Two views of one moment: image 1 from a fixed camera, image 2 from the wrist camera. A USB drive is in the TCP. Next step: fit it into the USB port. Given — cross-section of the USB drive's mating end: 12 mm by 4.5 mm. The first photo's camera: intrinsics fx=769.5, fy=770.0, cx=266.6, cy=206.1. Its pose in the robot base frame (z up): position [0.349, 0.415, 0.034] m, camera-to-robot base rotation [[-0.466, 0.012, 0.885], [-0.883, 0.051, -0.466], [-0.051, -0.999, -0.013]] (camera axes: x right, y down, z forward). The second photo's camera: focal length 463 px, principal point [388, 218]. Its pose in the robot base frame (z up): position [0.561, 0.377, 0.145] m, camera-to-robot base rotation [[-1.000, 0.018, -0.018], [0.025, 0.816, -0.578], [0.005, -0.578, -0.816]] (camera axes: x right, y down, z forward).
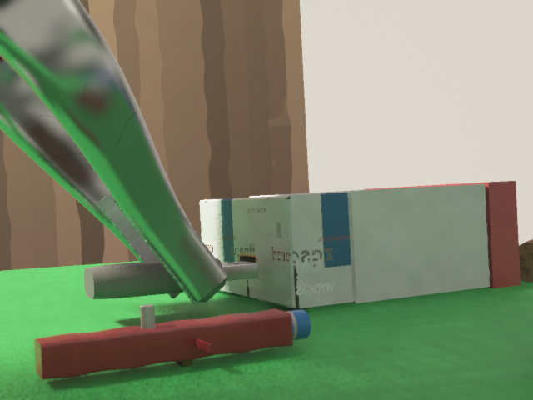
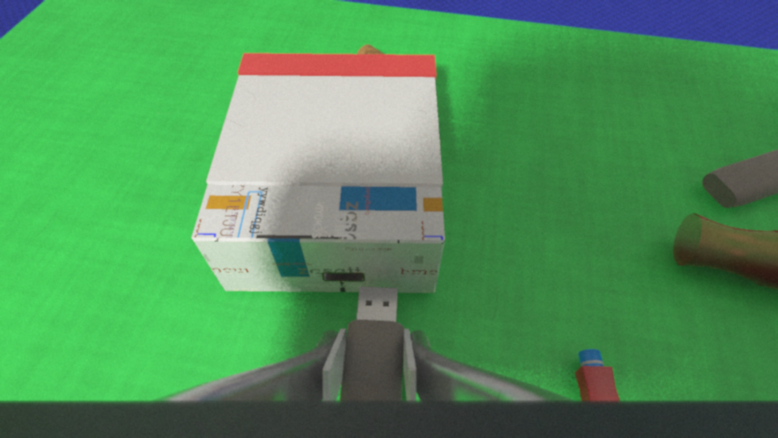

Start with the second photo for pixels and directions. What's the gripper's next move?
Swing the USB drive's tail end 3° right, pivoting on its tip. Move the USB drive 11.5 mm left. Then guide it straight in.
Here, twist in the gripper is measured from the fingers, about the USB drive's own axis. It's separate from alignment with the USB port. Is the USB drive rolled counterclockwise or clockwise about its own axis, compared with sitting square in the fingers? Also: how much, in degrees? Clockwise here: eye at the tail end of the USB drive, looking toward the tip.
0°
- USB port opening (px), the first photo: [248, 263]
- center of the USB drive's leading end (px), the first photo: [251, 269]
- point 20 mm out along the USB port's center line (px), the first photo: [190, 268]
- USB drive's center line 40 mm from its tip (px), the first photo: [122, 280]
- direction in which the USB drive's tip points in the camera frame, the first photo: [0.92, -0.05, 0.39]
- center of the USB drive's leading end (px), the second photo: [378, 290]
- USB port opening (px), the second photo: [343, 276]
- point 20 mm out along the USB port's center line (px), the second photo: [339, 336]
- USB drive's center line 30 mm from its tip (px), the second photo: [371, 386]
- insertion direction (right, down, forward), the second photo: [0.01, -0.82, 0.58]
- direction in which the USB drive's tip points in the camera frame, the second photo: [0.05, -0.81, 0.58]
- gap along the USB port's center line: 4.2 mm
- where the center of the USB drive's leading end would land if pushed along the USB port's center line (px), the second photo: [379, 278]
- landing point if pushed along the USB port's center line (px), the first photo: [263, 268]
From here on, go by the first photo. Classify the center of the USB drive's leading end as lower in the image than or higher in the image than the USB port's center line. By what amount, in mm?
lower, 1.9 mm
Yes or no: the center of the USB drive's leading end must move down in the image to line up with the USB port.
no
